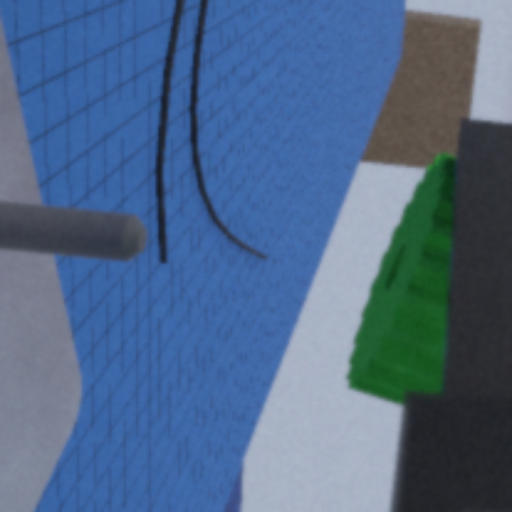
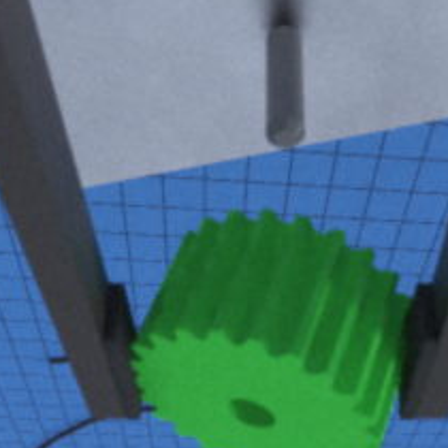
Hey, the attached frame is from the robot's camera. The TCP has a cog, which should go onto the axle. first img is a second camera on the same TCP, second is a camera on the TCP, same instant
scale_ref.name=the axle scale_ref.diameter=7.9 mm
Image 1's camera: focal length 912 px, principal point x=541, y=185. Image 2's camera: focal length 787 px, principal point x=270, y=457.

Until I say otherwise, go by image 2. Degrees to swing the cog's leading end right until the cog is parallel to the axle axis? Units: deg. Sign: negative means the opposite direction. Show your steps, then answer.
Leading end at x=293, y=301
20 mm back along its center line: x=255, y=401
If it were straight, that would be at x=295, y=405
The difference has a component of 40.3 px left
At about 6.46 px/mm, that's 40.3 / 6.46 = 6.2 mm
Its rear end leans asin(6.2 / 20) = 18° that way, so its leading end points right
Answer: -18

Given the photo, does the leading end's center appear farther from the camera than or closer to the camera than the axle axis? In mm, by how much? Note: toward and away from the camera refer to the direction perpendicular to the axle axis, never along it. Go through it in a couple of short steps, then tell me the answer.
Image 2: leading end at x=293, y=301, axle at x=285, y=139
Image 1: leading end at x=395, y=267, axle at x=142, y=239
Let g be the gap along the axis, d the offset away from image 2's camera, and s the offset to the right in image 2
s ≈ 1.0 mm
In image 2 it looks 24.9 mm out along the axis: 0.66 g + 0.75 d = 24.9
In image 1 it looks 38.4 mm out along the axis: 0.96 g + 0.25 d - 0.15 s = 38.4
Solving: g = 40.9 mm, d = -2.8 mm
Answer: closer, 2.8 mm

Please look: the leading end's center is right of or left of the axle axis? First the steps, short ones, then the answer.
Leading end at x=293, y=301, axle at x=285, y=139
Gap along the axis ≈ 41.0 mm
Pushed straight on, it lands at x=290, y=127
Its miss has a component of 5.5 px right
Scale that way ≈ 5.24 px/mm
Offset = 5.5 / 5.24 = 1.0 mm
Answer: right
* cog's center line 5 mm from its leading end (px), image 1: x=423, y=277
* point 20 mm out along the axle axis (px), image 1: x=268, y=251
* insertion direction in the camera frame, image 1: [-0.99, -0.11, -0.11]
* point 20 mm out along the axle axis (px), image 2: x=286, y=217
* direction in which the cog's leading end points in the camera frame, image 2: [0.31, -0.86, 0.41]
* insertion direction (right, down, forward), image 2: [0.00, -0.89, 0.45]
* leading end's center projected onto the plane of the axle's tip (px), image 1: x=136, y=241
